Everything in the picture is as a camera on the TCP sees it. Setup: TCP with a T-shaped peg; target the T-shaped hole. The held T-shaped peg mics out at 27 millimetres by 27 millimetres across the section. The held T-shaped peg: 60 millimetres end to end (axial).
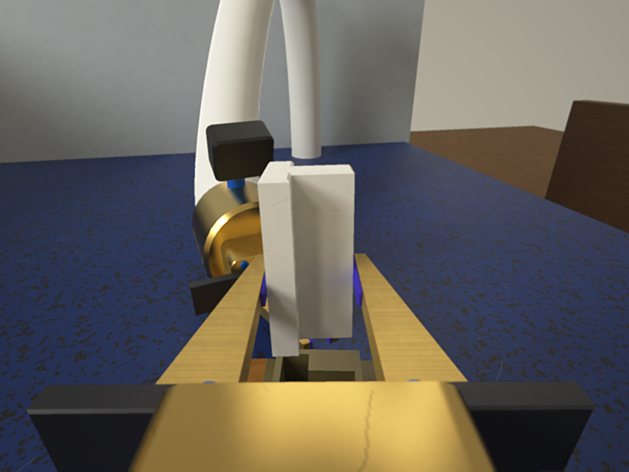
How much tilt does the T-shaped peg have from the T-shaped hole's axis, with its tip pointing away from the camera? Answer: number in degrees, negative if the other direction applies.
-3
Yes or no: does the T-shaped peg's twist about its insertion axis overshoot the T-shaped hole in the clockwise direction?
No
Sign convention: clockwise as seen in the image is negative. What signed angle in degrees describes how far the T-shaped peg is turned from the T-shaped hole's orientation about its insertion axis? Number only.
2
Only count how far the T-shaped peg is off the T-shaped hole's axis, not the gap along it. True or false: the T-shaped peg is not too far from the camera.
False
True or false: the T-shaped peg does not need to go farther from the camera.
True
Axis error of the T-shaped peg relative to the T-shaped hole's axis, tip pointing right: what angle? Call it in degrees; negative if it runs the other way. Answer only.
1
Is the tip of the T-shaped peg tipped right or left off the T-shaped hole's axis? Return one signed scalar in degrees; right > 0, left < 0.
1
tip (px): [313, 331]
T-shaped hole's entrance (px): [317, 382]
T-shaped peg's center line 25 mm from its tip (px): [311, 270]
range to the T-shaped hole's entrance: 14.6 cm
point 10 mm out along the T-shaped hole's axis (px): [317, 363]
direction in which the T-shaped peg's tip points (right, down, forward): [0.03, 0.93, 0.37]
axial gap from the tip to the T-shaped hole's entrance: 21.1 mm
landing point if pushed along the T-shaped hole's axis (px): [313, 374]
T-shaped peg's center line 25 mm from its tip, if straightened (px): [313, 272]
